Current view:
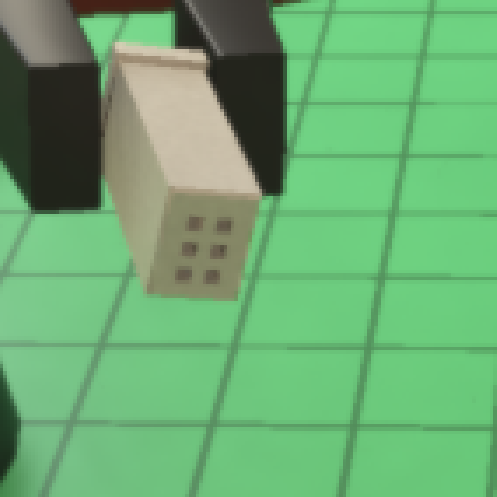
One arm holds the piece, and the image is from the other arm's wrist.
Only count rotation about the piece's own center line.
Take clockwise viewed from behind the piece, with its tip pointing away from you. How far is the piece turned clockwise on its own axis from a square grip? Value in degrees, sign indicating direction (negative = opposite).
-10
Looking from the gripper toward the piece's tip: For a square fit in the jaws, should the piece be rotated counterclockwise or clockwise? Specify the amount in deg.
Clockwise, 10 degrees
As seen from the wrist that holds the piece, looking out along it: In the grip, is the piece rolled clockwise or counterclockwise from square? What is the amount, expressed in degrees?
Counterclockwise, 10 degrees
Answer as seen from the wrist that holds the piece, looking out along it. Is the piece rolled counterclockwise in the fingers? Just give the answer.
Yes
